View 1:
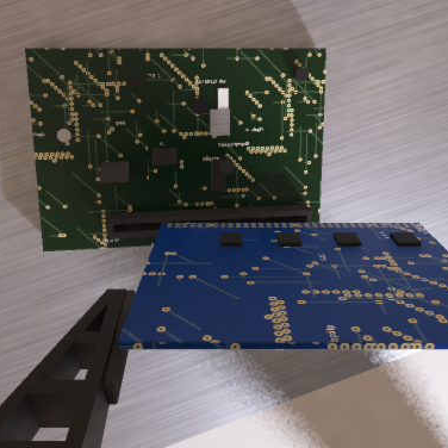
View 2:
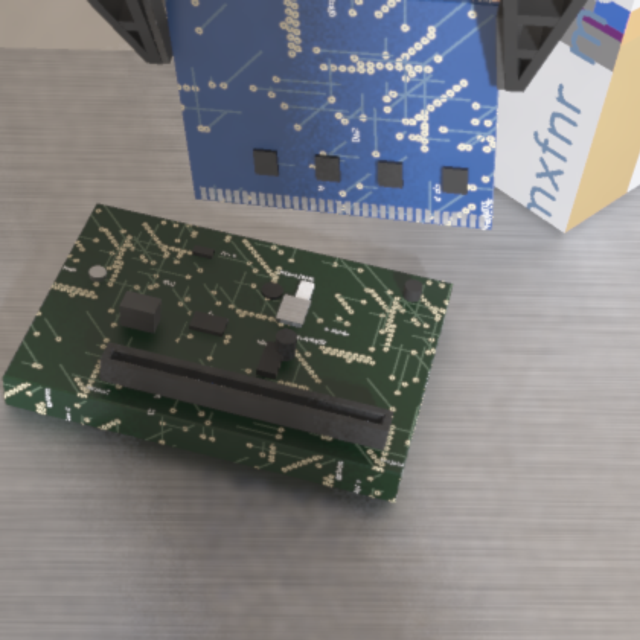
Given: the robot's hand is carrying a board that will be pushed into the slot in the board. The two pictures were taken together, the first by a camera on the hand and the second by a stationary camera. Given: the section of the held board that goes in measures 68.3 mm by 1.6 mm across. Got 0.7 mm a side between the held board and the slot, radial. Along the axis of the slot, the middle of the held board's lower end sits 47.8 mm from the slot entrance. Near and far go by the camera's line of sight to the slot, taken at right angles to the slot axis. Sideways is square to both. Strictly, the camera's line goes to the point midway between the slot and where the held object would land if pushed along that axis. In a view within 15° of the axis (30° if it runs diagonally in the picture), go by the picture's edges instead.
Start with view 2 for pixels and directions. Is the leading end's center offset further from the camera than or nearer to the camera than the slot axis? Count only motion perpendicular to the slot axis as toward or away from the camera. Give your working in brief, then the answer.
View 2: leading end at [339, 212], slot at [245, 385]
View 1: leading end at [290, 225], slot at [212, 224]
Let g be the gap along the axis, d the offset away from view 2's camera, and s the offset to the right in view 2
s ≈ 17.8 mm
In view 2 it looks 40.7 mm out along the axis: 0.68 g + 0.73 d - 0.03 s = 40.7
In view 1 it looks 7.3 mm out along the axis: 0.34 g - 0.93 d + 0.13 s = 7.3
Solving: g = 47.7 mm, d = 12.1 mm
Answer: Further

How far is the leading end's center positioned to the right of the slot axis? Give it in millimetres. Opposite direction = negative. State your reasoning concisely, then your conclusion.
Leading end at [339, 212], slot at [245, 385]
Gap along the axis ≈ 47.8 mm
Pushed straight in, it lands at [319, 358]
Its miss has a component of 71.2 px to the right
Scale that way ≈ 4.01 px/mm
Offset = 71.2 / 4.01 = 17.8 mm
Answer: 17.8

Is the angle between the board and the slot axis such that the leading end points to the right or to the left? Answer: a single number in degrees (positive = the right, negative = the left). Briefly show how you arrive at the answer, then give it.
Leading end at [339, 212]
50 mm back along its center line: [329, 17]
If it were straight, that would be at [366, 18]
The difference has a component of 37.4 px to the left
At about 5.03 px/mm, that's 37.4 / 5.03 = 7.4 mm
Its rear end leans asin(7.4 / 50) = 9° that way, so its leading end points to the right
Answer: 9
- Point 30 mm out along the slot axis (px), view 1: [224, 255]
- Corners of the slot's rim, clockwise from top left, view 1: [113, 224], [306, 215], [306, 223], [114, 232]
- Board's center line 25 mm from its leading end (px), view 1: [303, 265]
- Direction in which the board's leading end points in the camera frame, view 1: [0.00, -0.25, 0.97]
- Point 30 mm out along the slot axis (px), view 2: [252, 297]
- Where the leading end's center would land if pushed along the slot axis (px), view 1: [255, 182]
